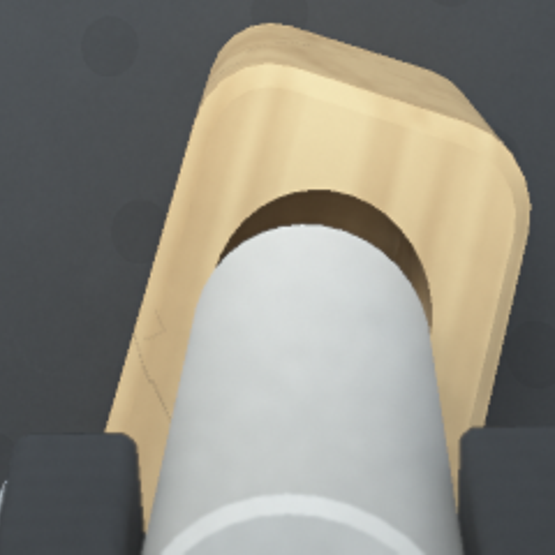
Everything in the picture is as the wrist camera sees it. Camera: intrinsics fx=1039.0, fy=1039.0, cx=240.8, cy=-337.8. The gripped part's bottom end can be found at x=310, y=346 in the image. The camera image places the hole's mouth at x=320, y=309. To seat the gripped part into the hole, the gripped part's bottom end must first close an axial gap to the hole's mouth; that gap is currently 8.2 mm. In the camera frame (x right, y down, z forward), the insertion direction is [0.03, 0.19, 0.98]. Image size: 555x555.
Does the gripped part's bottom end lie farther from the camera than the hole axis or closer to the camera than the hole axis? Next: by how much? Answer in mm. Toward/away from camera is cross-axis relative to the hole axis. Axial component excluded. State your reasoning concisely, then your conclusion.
Leading end at x=310, y=346, hole at x=320, y=309
Gap along the axis ≈ 8.2 mm
Pushed straight in, it lands at x=307, y=306
Its miss has a component of 4.5 px closer to the camera
Scale that way ≈ 11.83 px/mm
Offset = 4.5 / 11.83 = 0.4 mm
=> closer, 0.4 mm
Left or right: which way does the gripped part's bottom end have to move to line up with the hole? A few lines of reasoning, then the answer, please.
Leading end at x=310, y=346, hole at x=320, y=309
Gap along the axis ≈ 8.2 mm
Pushed straight in, it lands at x=307, y=306
Its miss has a component of 12.2 px left
Scale that way ≈ 10.75 px/mm
Offset = 12.2 / 10.75 = 1.1 mm
=> right
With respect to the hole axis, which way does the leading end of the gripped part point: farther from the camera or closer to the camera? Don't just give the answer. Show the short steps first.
Leading end at x=310, y=346
20 mm back along its center line: x=304, y=536
If it were straight, that would be at x=319, y=484
The difference has a component of 53.0 px farther from the camera
At about 17.16 px/mm, that's 53.0 / 17.16 = 3.1 mm
Its rear end leans asin(3.1 / 20) = 9° that way, so its leading end points closer to the camera
=> closer
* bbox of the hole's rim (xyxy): [209, 190, 431, 434]
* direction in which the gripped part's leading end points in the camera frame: [0.09, 0.03, 1.00]
